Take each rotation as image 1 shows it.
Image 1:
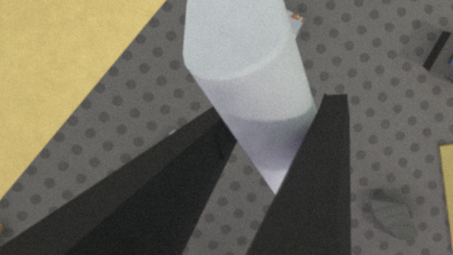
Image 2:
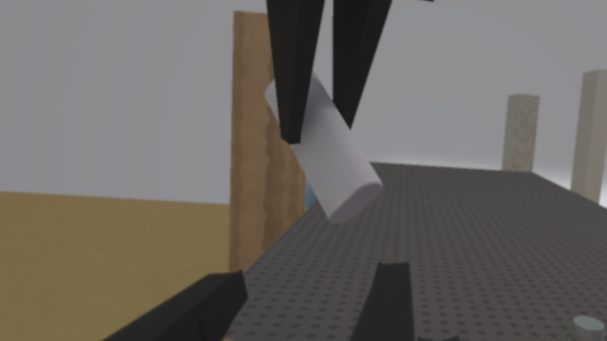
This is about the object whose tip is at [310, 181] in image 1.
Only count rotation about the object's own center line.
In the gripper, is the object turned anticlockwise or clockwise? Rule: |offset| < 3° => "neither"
Anticlockwise
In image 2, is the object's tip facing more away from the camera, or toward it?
Toward
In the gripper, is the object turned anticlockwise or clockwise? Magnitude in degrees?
19.2° anticlockwise
